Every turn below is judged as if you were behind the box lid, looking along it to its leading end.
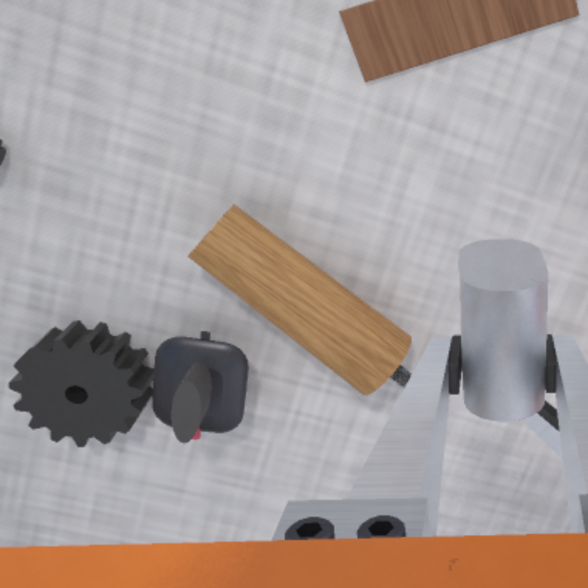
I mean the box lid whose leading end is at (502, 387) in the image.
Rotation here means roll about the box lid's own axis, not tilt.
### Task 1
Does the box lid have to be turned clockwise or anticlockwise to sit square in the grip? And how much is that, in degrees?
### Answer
5° clockwise
